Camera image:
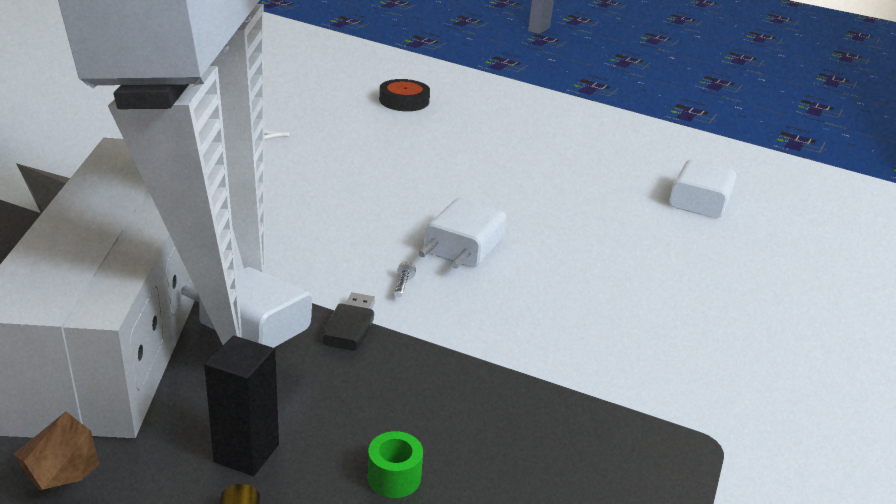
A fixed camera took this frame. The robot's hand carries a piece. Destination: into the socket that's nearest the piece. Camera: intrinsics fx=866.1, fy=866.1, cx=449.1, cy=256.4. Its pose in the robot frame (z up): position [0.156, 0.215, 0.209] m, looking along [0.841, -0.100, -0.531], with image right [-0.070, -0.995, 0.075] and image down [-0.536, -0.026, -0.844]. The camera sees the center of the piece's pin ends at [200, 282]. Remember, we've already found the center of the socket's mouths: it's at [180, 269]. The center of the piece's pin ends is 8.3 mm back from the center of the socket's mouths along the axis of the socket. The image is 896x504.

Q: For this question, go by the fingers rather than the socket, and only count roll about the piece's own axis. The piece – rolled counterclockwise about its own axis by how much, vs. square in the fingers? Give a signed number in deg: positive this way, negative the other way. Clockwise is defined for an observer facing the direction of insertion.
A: -9

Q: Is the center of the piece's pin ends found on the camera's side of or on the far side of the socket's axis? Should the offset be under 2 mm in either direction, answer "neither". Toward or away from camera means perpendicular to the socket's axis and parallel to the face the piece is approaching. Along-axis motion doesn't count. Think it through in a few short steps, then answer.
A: Tip at [200, 282], socket at [180, 269]
Gap along the axis ≈ 8.3 mm
Pushed straight in, it lands at [181, 281]
Its miss has a component of 2.1 px away from the camera
Scale that way ≈ 0.6 px/mm
Offset = 2.1 / 0.6 = 3.5 mm
Answer: Far side

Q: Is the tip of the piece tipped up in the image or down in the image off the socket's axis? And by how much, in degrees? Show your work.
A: Tip at [200, 282]
50 mm back along its center line: [285, 321]
If it were straight, that would be at [312, 289]
The difference has a component of 32.2 px down in the image
At about 2.3 px/mm, that's 32.2 / 2.3 = 14.0 mm
Its rear end leans asin(14.0 / 50) = 16° that way, so its tip points up in the image
Answer: Up, 16°

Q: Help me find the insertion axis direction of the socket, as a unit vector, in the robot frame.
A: [0.07, 1.00, 0.00]

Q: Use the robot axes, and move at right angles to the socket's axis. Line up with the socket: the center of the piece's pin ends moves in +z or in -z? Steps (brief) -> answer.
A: Move down in the image ≈ -5.1 mm, along [-0.56, 0.04, -0.82]
Move away from the camera ≈ -3.4 mm, along [0.82, -0.06, -0.57]
z: -5.1 × -0.82 + -3.4 × -0.57 = 6.1 mm
Answer: +z

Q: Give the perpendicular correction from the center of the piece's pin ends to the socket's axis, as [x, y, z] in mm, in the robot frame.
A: [0.1, 0.0, 6.2]

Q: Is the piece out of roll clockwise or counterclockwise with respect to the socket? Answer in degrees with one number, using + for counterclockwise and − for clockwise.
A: -8

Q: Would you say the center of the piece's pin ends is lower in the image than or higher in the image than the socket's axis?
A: Lower

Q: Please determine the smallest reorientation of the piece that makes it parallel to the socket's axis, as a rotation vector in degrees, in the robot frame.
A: [2, 0, 33]

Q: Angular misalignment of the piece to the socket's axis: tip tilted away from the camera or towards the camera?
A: Away

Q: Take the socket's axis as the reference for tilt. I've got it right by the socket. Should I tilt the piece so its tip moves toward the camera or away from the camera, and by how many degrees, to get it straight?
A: Tip toward the camera, 29°

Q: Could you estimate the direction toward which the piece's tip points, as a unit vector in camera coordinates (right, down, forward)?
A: [-0.84, -0.31, 0.44]

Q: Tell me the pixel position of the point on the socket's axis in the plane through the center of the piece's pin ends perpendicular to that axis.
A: [199, 271]
